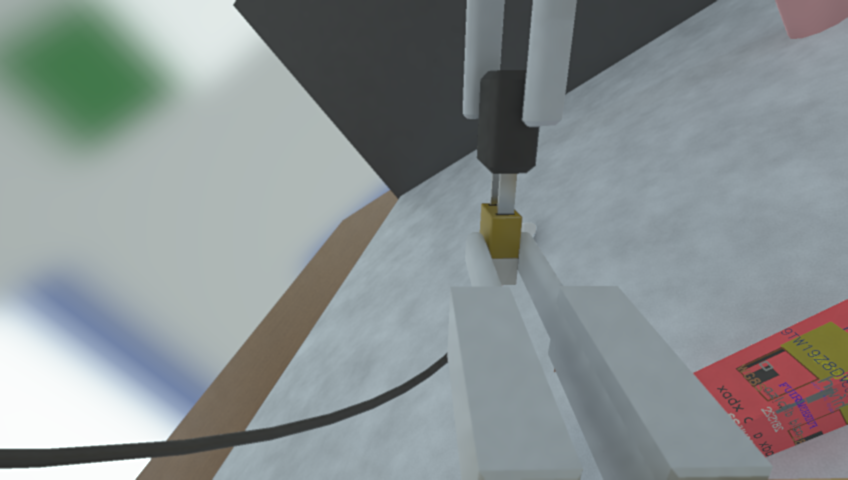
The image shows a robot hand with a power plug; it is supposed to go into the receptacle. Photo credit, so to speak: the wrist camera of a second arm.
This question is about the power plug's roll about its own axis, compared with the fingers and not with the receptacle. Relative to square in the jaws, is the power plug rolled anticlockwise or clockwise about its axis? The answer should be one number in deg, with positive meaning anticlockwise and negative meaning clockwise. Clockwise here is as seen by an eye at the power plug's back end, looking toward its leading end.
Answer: -27
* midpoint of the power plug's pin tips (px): (501, 209)
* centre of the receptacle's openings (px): (501, 209)
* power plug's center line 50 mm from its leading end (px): (511, 75)
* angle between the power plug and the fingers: 1 degree
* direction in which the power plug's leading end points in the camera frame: [0.00, 0.93, 0.37]
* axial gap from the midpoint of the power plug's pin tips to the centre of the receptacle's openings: 0.2 mm
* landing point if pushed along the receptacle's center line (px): (501, 209)
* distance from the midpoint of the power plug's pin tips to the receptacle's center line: 0.2 mm
